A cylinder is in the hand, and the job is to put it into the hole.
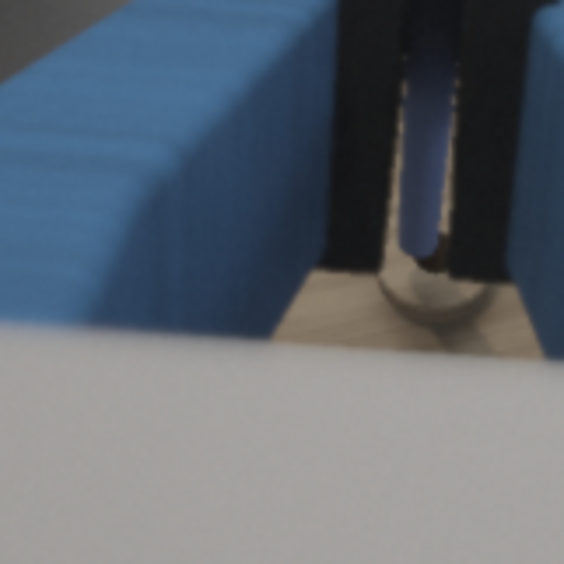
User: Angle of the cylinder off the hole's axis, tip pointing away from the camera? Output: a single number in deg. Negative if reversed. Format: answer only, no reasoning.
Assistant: 0
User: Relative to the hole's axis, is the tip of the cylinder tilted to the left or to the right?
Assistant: left
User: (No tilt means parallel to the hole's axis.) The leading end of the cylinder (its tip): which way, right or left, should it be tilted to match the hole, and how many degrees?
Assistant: Right, 2°
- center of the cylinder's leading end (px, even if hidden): (417, 240)
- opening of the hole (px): (436, 252)
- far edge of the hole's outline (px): (436, 230)
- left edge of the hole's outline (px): (412, 252)
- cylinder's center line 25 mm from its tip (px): (424, 152)
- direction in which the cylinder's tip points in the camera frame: [-0.12, 0.41, 0.90]
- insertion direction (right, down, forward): [-0.08, 0.42, 0.90]
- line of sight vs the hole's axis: 21°
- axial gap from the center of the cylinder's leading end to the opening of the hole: 0.7 cm
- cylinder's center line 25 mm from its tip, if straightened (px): (416, 151)
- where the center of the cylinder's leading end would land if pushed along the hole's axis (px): (417, 262)
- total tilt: 2°
